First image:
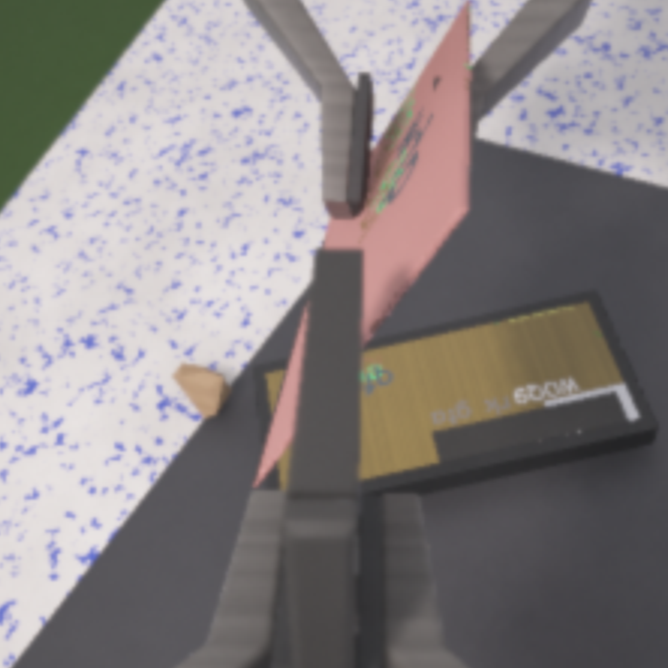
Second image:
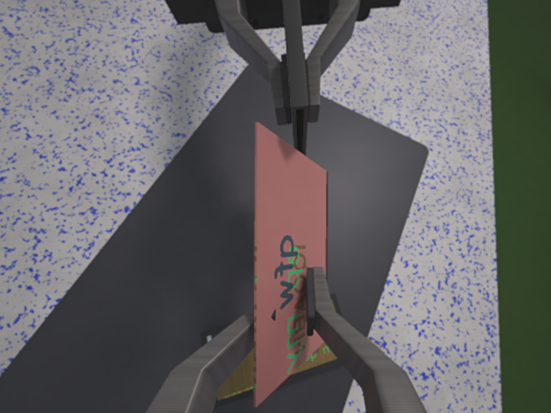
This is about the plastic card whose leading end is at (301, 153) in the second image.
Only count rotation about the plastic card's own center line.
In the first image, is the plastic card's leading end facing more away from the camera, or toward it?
Toward
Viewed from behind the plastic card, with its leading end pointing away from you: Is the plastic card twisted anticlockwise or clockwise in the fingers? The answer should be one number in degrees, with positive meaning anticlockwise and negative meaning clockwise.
30
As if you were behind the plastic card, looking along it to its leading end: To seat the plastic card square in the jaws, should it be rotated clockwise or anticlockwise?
Clockwise
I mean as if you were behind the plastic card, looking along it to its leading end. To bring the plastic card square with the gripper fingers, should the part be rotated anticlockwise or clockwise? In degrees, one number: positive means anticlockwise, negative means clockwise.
-30
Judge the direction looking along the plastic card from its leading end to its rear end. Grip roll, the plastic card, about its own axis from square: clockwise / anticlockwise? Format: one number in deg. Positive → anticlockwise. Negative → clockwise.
-30
